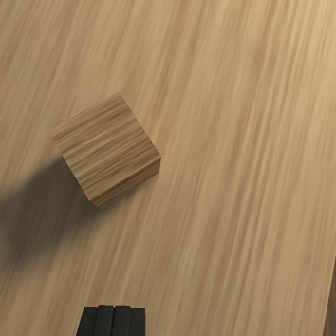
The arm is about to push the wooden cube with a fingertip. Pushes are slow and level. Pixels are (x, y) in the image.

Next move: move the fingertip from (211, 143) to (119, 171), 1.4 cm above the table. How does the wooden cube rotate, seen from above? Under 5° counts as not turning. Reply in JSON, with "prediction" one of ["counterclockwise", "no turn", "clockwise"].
{"prediction": "clockwise"}
